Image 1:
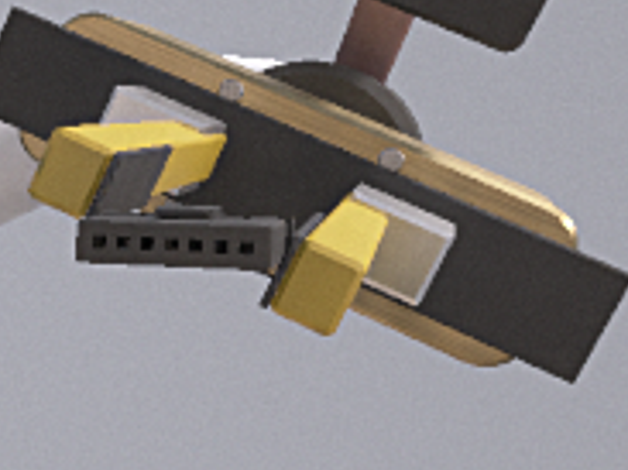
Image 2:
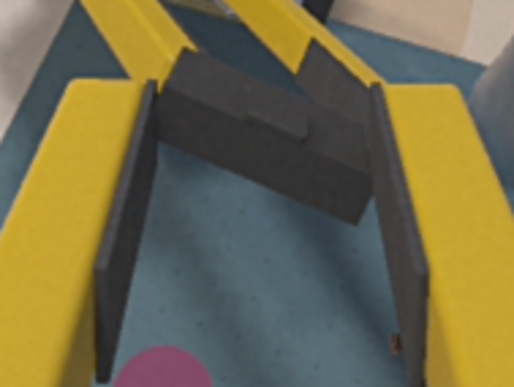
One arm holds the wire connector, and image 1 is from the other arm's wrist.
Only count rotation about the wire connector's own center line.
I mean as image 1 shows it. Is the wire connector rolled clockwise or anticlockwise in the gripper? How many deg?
Anticlockwise, 23.4°

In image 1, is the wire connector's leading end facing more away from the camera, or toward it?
Toward
